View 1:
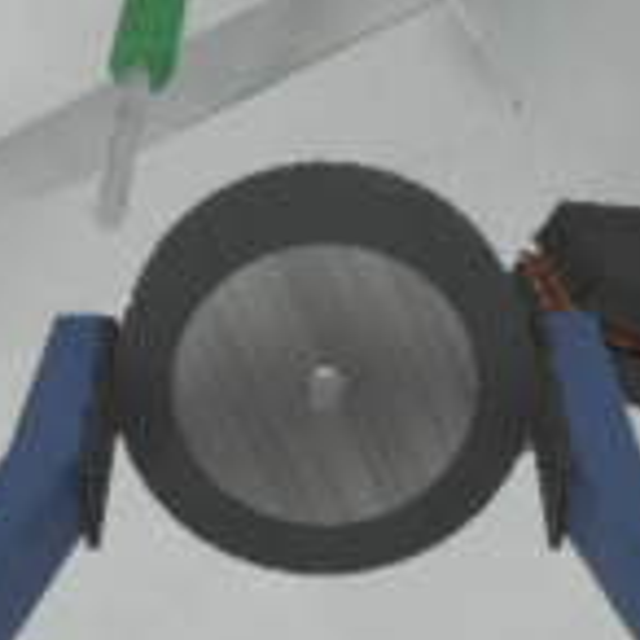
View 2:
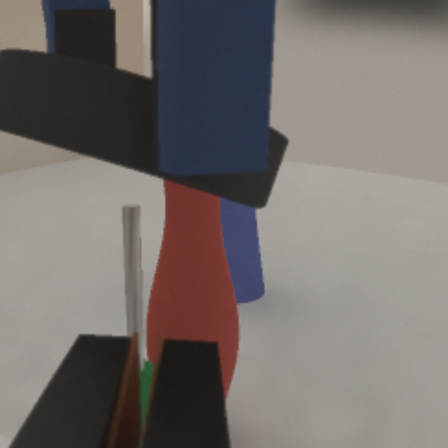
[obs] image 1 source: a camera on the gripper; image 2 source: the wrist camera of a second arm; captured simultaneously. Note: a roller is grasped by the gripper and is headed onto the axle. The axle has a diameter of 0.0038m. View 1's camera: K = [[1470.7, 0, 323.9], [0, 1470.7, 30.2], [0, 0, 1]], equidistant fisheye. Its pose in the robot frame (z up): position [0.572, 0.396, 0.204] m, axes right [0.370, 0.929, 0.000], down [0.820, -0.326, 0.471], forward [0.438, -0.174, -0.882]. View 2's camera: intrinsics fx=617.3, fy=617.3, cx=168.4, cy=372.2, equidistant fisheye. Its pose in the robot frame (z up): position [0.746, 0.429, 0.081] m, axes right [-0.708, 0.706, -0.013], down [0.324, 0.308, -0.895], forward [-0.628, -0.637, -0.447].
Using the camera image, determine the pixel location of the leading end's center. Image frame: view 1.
(323, 354)
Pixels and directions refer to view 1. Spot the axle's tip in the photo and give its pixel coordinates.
(108, 218)
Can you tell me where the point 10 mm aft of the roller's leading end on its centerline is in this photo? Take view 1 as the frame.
(324, 384)
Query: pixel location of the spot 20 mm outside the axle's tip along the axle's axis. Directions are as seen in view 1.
(86, 320)
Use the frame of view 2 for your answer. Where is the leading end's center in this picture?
(122, 162)
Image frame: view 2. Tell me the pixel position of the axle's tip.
(130, 206)
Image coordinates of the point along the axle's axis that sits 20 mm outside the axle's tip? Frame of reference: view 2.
(128, 112)
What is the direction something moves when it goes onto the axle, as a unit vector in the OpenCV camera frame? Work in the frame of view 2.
[0.01, 0.89, 0.45]
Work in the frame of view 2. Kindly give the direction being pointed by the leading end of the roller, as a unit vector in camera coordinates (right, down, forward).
[-0.31, 0.90, 0.31]
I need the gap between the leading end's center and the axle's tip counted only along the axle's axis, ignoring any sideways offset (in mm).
12.8
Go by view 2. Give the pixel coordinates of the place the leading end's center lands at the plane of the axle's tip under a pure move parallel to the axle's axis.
(124, 238)
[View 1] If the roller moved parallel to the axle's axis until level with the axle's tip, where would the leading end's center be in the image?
(323, 288)
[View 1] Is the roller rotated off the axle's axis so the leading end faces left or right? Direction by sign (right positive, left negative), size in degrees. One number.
1
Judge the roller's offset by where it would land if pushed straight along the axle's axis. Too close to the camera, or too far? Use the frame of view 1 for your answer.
Too far.
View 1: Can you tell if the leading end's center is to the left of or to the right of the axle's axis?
Right
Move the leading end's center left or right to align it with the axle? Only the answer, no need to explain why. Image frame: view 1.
Left
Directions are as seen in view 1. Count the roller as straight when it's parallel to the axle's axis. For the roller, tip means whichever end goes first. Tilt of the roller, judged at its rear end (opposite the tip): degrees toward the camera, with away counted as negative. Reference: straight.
20°
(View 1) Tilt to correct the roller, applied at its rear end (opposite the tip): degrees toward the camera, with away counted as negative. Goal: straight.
-20°
